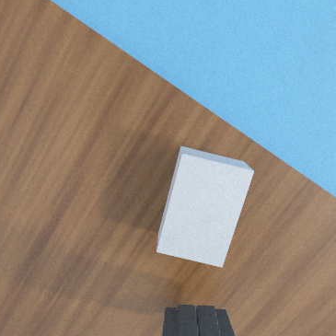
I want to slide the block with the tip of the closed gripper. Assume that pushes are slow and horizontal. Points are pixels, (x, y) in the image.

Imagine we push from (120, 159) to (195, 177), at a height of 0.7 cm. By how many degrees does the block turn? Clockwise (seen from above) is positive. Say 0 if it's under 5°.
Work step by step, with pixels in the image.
In the image, it goes mostly right.
The center of mass is at (201, 205).
The push's line passes above the center of mass.
Pushing right, above the center of mass, turns it clockwise.
Answer: 42
